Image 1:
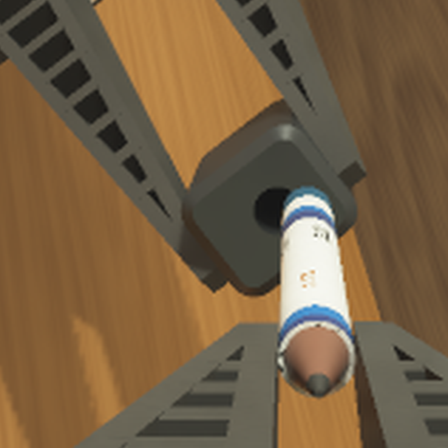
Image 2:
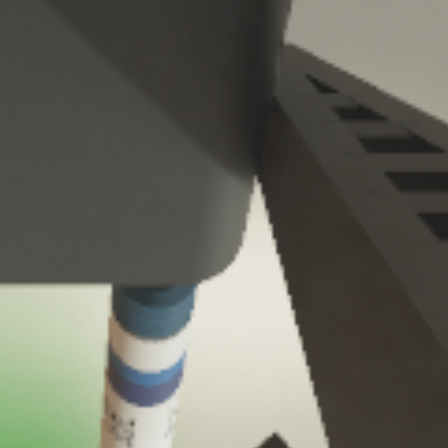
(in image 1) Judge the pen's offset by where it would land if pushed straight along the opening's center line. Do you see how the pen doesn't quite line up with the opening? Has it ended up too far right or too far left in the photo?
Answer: It's ended up too far right.
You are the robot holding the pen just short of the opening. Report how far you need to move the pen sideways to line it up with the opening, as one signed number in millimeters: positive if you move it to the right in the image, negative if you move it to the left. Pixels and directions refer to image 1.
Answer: -4 mm
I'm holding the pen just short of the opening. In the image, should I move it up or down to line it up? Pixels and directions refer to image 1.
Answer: down
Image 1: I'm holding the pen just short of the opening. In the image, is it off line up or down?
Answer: up
